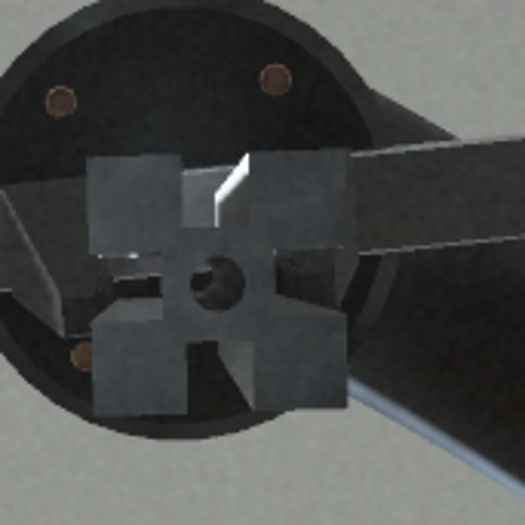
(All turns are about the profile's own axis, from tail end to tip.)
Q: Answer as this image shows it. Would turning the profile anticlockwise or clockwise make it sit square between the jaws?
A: anticlockwise
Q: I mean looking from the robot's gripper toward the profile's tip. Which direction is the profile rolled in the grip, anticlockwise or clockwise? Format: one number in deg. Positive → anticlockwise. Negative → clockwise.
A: 4.0
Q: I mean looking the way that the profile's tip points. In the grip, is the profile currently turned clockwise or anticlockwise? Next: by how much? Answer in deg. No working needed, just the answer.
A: anticlockwise, 4.0°
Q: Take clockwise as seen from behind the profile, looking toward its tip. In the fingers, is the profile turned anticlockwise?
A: yes
